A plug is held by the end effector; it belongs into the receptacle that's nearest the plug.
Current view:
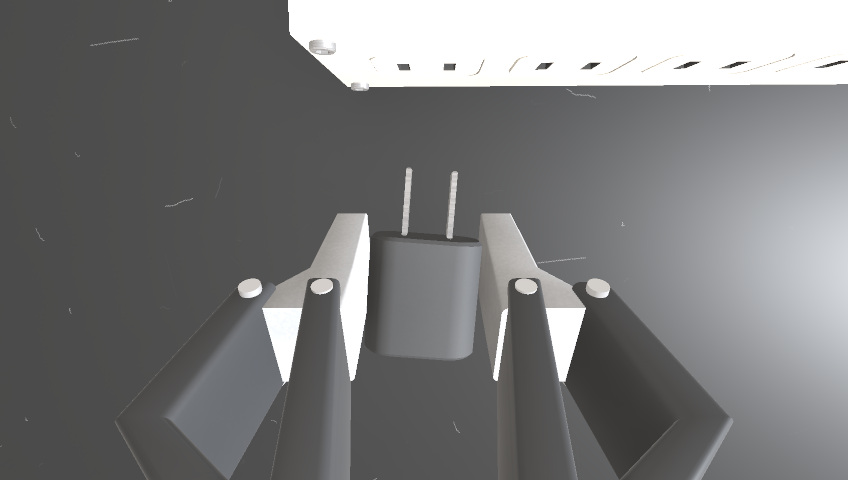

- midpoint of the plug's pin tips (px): (431, 169)
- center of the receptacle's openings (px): (426, 67)
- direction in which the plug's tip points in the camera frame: [0.08, -0.99, -0.11]
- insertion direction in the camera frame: [0.00, -0.99, -0.17]
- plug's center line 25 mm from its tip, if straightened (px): (431, 256)
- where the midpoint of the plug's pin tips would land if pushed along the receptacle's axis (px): (432, 64)
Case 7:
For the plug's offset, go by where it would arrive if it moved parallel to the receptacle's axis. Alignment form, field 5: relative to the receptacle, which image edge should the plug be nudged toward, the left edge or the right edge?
Left edge
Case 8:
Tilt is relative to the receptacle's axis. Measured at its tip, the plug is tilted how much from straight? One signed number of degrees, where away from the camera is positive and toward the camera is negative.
+3°
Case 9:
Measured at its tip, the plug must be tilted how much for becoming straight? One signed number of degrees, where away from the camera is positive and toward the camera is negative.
-3°
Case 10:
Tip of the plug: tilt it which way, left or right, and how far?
4° to the left
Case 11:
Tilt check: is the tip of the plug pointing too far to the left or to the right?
right
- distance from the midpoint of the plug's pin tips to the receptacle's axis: 3.8 mm
